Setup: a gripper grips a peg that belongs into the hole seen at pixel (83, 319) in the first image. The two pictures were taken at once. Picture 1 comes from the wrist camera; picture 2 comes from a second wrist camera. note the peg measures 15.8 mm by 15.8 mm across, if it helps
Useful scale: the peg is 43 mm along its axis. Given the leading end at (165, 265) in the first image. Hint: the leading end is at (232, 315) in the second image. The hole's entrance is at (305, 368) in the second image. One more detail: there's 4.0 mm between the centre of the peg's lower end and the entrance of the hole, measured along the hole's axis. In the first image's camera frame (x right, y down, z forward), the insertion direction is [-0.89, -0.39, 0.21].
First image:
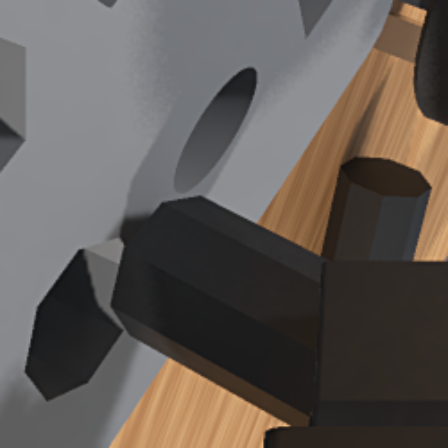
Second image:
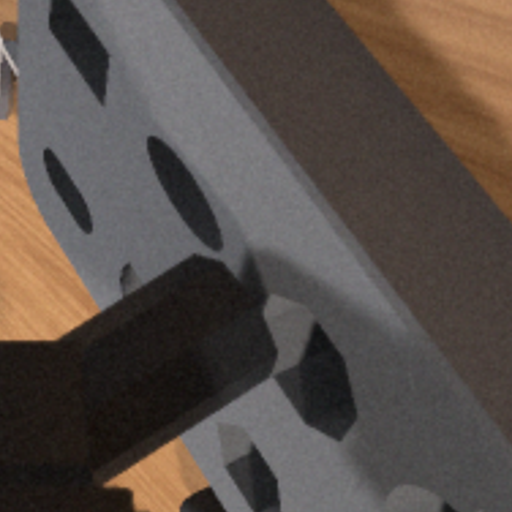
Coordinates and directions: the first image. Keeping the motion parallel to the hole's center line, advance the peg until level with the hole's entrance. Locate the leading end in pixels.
(133, 251)
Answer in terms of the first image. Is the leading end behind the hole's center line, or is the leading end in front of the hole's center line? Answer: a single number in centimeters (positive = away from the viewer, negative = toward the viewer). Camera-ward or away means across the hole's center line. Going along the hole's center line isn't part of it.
+0.38
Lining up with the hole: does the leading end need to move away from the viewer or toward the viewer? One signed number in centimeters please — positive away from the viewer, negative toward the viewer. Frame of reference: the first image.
-0.38
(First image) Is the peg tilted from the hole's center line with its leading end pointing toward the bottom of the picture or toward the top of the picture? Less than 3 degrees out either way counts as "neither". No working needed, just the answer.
up
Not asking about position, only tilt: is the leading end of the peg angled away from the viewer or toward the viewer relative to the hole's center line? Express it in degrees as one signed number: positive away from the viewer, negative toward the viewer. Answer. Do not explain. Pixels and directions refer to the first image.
+6
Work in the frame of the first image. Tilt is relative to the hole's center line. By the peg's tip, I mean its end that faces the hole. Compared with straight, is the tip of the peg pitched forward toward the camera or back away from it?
The tip is pitched back away from the camera.
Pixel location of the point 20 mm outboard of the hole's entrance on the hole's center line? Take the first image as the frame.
(245, 394)
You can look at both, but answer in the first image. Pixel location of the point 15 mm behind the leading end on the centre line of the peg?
(275, 324)
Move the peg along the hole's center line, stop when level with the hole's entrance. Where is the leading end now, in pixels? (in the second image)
(261, 301)
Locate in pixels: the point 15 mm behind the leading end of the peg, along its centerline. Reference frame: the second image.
(127, 382)
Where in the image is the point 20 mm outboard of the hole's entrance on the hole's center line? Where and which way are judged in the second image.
(155, 442)
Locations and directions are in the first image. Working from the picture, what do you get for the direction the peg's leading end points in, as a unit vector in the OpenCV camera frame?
[-0.84, -0.44, 0.31]
